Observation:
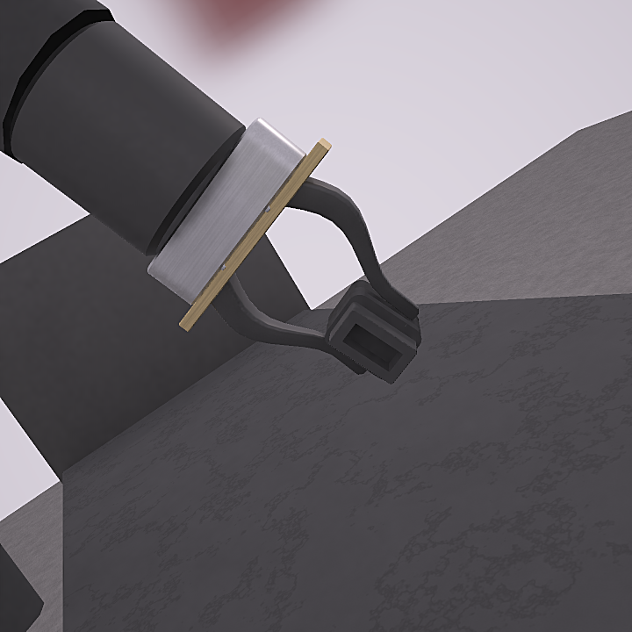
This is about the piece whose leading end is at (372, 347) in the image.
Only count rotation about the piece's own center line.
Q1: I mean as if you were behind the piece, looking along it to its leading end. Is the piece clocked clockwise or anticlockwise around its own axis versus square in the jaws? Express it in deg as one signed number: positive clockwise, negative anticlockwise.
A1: 5
